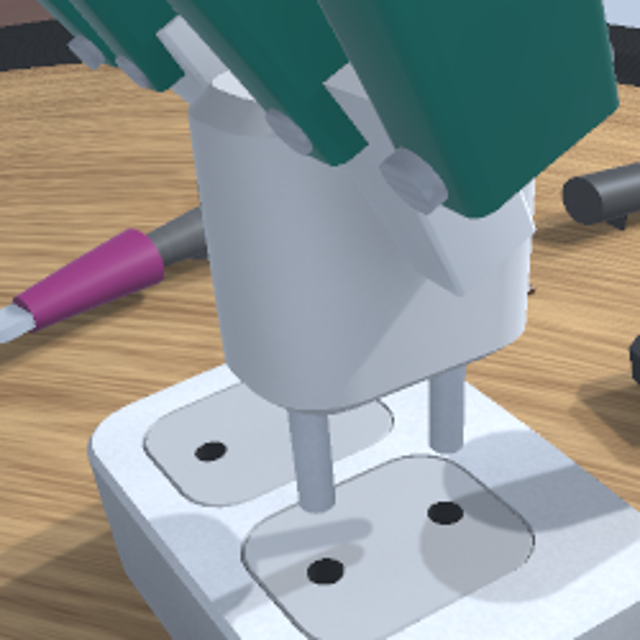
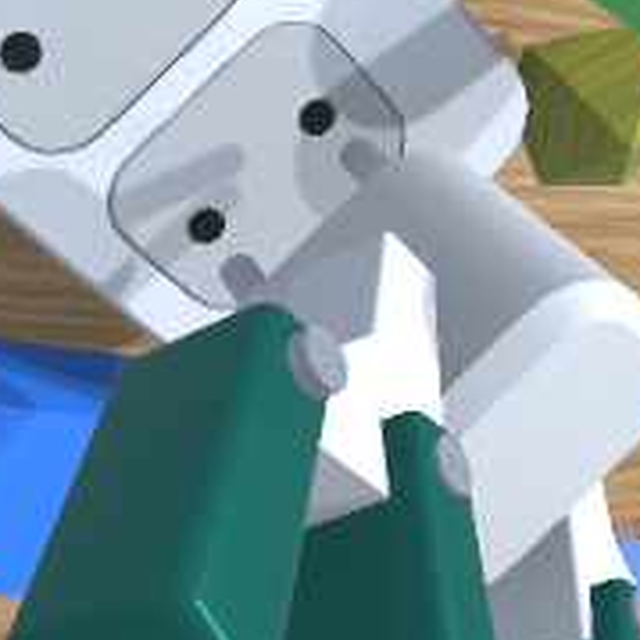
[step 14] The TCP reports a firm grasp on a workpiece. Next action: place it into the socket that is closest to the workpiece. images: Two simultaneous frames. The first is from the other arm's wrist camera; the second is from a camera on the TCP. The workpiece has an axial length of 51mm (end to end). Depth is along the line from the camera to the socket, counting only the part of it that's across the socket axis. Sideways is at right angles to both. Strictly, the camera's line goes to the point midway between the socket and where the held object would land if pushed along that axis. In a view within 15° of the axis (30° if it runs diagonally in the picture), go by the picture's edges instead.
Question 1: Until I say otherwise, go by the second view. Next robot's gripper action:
It's lined up and straight, so slide it straight in.
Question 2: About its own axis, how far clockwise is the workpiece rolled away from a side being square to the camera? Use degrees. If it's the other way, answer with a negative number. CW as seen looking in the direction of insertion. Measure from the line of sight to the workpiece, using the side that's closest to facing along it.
-4
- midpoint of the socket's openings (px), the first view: (387, 541)
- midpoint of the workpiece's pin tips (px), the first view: (383, 474)
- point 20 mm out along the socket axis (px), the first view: (381, 417)
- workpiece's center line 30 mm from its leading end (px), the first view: (374, 255)
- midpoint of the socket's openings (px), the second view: (261, 172)
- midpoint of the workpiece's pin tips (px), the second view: (295, 211)
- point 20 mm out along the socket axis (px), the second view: (325, 244)
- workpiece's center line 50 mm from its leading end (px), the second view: (519, 458)
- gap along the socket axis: 11.3 mm
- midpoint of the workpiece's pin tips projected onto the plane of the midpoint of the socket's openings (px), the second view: (261, 172)
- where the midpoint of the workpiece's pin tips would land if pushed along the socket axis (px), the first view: (387, 541)
